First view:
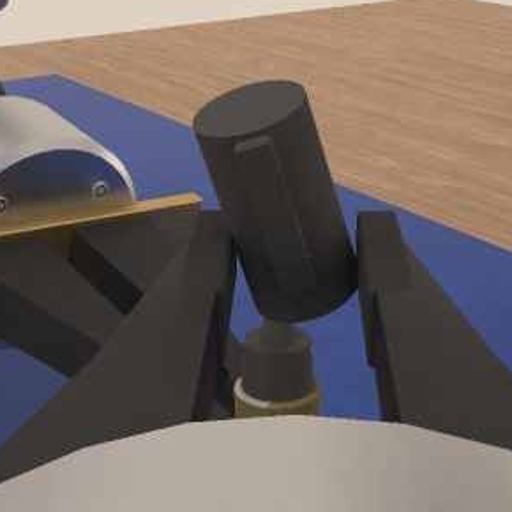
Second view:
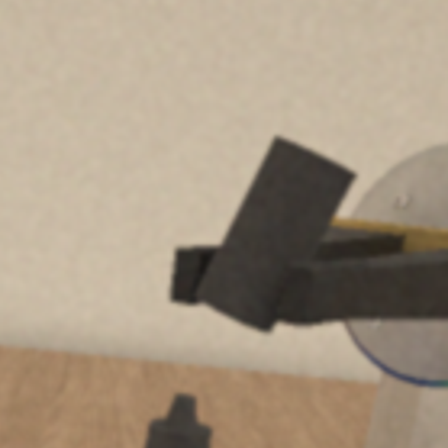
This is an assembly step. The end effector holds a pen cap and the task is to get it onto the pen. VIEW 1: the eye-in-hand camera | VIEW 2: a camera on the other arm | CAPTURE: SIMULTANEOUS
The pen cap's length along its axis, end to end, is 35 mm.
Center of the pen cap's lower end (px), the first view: (307, 289)
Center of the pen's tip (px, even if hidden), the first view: (277, 308)
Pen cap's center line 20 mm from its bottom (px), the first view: (274, 188)
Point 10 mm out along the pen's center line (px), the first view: (277, 259)
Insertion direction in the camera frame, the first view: [0.00, 0.98, 0.22]
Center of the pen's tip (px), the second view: (185, 395)
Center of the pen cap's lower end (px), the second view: (232, 315)
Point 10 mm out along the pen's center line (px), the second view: (192, 346)
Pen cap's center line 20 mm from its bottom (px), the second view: (279, 226)
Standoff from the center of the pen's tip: 13.7 mm
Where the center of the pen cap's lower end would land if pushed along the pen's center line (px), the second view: (222, 378)
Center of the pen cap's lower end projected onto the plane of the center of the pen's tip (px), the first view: (307, 364)
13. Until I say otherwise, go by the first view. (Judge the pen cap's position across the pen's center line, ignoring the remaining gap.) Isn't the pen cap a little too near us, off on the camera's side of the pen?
Yes
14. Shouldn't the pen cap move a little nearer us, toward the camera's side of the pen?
No
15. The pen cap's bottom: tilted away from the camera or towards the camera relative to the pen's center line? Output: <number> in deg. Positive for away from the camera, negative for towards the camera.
10.8
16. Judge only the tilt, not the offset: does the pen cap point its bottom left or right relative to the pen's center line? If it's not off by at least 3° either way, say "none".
Right
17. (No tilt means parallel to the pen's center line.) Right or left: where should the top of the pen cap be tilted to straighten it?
right
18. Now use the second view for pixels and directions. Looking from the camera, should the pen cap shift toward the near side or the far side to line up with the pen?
Near side
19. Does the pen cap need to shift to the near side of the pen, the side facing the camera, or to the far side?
near
